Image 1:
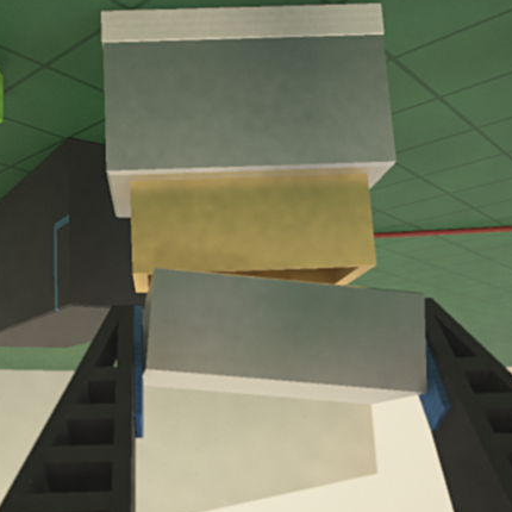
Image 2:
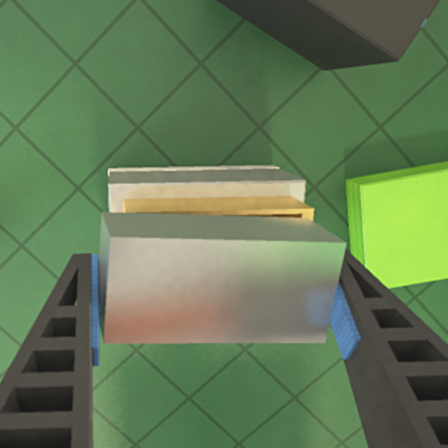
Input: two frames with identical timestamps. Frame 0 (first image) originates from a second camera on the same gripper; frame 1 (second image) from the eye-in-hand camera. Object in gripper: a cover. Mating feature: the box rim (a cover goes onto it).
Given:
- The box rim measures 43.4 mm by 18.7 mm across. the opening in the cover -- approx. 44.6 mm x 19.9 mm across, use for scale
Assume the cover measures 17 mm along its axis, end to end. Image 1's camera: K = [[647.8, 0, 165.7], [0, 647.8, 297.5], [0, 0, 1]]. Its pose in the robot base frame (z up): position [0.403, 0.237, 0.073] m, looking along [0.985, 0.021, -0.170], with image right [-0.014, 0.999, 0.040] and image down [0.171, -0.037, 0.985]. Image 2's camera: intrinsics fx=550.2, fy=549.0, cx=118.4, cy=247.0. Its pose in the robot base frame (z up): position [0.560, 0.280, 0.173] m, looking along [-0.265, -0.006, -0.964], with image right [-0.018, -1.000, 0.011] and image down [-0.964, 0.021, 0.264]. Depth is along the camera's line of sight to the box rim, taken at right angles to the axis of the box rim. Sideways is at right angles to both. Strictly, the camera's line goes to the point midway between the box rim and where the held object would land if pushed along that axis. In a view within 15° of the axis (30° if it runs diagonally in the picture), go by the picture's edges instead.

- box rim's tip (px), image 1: [247, 279]
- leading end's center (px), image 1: [274, 295]
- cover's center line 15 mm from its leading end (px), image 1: [271, 375]
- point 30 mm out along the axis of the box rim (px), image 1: [257, 439]
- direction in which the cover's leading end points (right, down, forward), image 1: [0.07, -0.97, 0.25]
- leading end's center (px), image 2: [201, 261]
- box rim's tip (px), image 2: [218, 249]
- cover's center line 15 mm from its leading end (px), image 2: [220, 288]
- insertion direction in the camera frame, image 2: [-0.01, -0.26, 0.96]
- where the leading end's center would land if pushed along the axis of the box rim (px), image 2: [198, 257]
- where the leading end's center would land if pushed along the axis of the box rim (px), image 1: [273, 276]
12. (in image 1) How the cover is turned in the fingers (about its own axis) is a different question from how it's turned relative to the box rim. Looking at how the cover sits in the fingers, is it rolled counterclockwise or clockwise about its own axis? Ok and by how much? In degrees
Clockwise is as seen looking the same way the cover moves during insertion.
clockwise, 5°
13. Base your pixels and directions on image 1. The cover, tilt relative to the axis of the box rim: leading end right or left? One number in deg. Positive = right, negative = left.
6
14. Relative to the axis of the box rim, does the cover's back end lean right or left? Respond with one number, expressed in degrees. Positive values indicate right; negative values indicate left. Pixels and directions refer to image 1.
-6
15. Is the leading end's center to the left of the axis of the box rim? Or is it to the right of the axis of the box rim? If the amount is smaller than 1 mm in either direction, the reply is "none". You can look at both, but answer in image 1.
right
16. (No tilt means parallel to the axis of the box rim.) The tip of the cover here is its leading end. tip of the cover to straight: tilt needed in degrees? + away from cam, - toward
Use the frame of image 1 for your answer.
-6°
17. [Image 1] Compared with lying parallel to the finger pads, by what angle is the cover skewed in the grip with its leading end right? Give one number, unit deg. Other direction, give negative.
6
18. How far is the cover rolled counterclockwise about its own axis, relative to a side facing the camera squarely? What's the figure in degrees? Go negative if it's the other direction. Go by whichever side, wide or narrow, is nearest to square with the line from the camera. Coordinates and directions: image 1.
-14
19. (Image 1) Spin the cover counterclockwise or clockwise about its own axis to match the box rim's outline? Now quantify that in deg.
counterclockwise, 5°
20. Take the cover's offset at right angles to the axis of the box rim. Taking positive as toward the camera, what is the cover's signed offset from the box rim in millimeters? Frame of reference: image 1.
+1 mm
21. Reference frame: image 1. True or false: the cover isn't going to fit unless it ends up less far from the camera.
False
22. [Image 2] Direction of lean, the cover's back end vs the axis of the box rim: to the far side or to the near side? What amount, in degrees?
far side, 7°
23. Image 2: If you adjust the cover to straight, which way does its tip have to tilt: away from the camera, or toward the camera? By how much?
Away from the camera, 7 degrees
